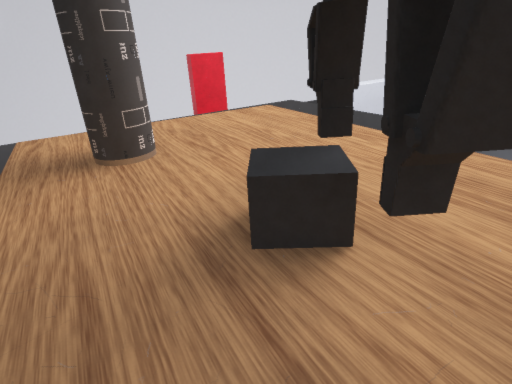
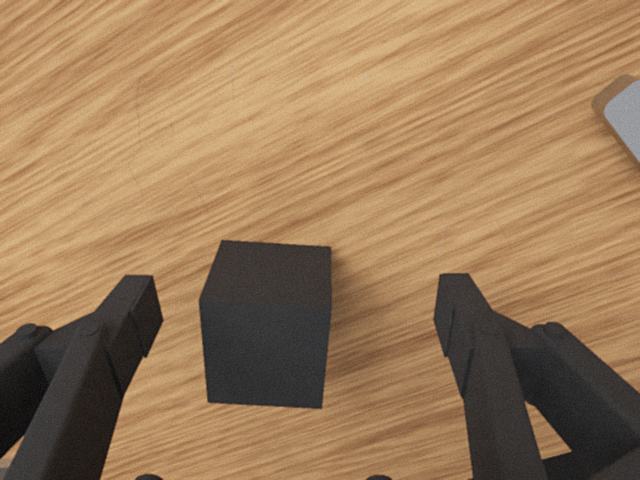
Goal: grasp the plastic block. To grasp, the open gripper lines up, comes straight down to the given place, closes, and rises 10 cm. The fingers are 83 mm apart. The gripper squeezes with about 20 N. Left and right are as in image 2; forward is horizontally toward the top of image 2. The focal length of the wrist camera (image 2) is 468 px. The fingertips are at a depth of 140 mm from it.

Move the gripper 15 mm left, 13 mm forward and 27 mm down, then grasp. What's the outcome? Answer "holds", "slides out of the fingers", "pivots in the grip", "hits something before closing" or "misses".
misses
